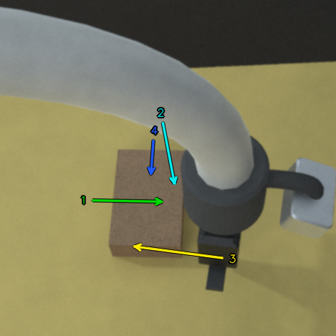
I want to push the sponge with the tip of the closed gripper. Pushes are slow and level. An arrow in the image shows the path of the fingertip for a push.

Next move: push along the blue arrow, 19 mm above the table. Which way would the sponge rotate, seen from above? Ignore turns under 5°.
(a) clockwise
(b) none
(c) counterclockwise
b

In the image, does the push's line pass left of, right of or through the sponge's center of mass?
Through it

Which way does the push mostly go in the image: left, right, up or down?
down

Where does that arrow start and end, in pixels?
From (153, 140) to (151, 173)
